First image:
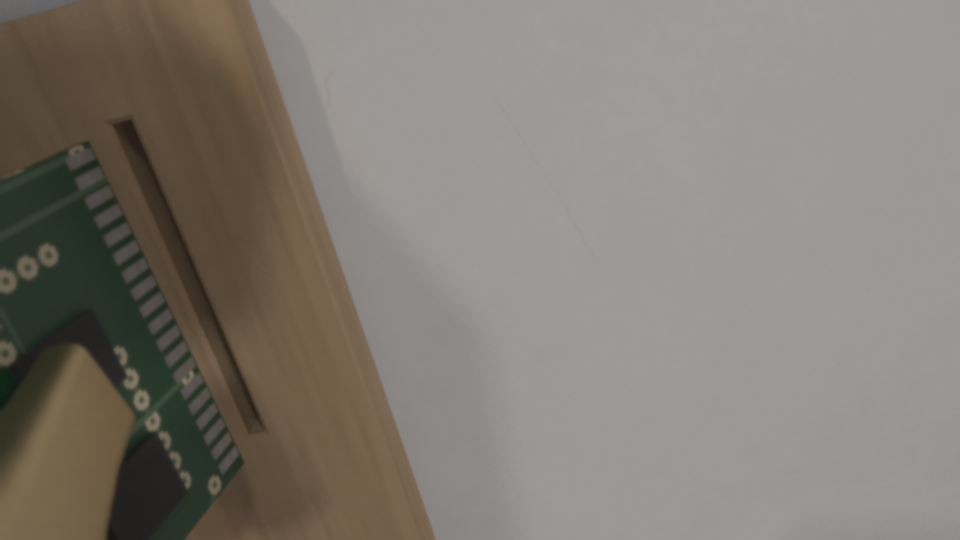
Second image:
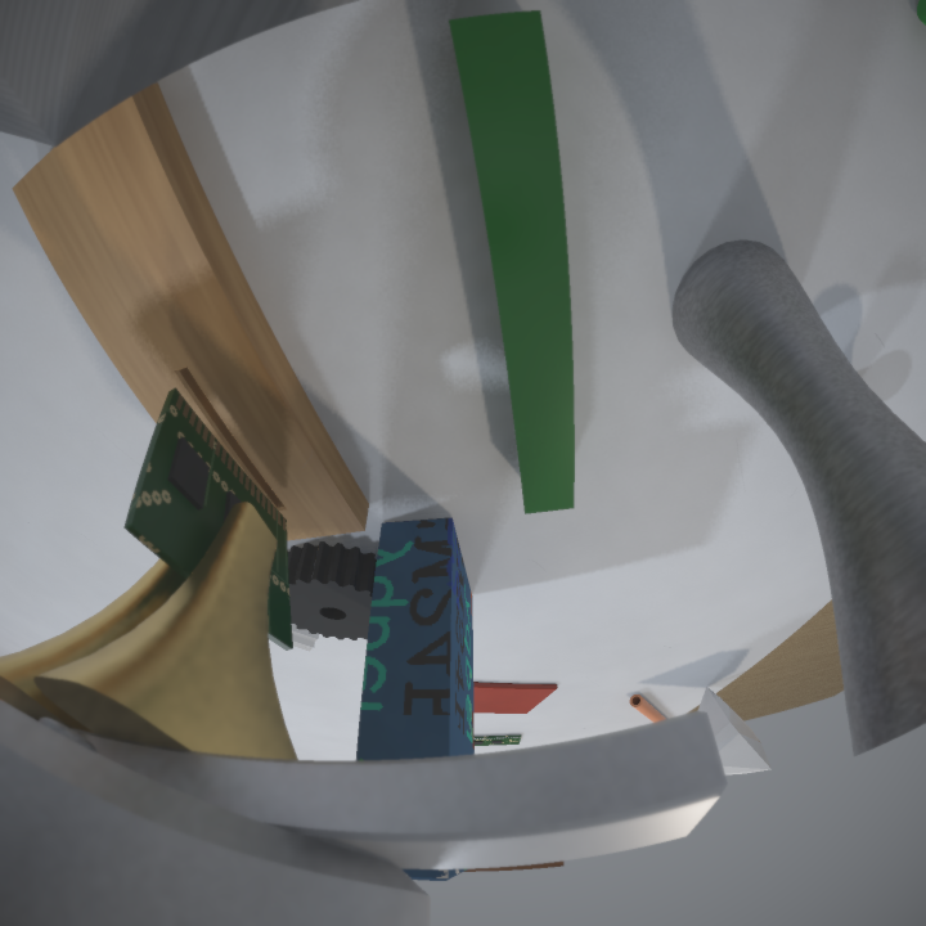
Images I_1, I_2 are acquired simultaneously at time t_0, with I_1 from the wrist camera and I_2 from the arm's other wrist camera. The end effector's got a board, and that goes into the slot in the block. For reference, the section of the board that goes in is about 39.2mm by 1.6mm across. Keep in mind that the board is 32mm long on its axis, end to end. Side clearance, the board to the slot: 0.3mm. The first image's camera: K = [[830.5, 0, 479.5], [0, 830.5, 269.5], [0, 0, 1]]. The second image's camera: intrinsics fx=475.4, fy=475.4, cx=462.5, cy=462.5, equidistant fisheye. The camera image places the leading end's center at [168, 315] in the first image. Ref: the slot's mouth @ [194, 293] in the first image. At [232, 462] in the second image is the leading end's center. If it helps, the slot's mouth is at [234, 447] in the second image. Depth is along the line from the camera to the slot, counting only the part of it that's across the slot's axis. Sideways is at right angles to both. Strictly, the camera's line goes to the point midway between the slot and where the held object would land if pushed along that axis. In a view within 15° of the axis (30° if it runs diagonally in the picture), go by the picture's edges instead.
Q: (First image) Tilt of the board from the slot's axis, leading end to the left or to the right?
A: Right

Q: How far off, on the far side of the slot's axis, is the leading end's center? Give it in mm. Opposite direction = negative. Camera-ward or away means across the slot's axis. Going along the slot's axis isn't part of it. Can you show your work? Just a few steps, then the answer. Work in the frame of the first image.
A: The first image: leading end at [168, 315], slot at [194, 293]
The second image: leading end at [232, 462], slot at [234, 447]
Let g be the gap along the axis, d the offset away from the first image's camera, and s the offset to the right in the first image
s ≈ -0.9 mm
In the first image it looks 3.3 mm out along the axis: 0.53 g + 0.85 d + 0.01 s = 3.3
In the second image it looks 2.8 mm out along the axis: 0.77 g - 0.64 d - 0.01 s = 2.8
Solving: g = 4.5 mm, d = 1.1 mm
Answer: 1.1

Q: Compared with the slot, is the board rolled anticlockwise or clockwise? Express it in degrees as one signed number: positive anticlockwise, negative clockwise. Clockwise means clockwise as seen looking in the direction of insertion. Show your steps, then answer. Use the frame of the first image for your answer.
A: Across its leading end, its midline runs from [84, 142] to [239, 461]
Matched to the slot, that would run from [91, 140] to [232, 461]
So it's rolled about 3° anticlockwise
Answer: 3

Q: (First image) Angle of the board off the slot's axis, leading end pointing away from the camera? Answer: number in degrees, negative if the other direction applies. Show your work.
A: Leading end at [168, 315]
10 mm back along its center line: [107, 366]
If it were straight, that would be at [133, 364]
The difference has a component of 17.0 px further from the camera
At about 8.62 px/mm, that's 17.0 / 8.62 = 2.0 mm
Its back end leans asin(2.0 / 10) = 12° that way, so its leading end points nearer to the camera
Answer: -12
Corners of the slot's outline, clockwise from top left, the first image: [109, 125], [129, 120], [264, 434], [248, 438]
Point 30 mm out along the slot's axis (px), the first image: [75, 465]
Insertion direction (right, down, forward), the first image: [0.00, -0.42, 0.91]
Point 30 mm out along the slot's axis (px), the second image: [182, 574]
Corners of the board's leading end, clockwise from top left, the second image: [169, 391], [176, 387], [286, 519], [280, 521]
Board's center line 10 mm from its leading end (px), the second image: [227, 499]
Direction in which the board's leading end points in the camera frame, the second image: [-0.27, -0.66, 0.71]
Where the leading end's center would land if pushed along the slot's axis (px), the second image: [239, 446]
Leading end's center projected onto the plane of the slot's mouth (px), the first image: [182, 295]

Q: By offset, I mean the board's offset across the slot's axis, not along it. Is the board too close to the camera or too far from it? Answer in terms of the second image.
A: Too close

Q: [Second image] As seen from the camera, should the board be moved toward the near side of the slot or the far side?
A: far
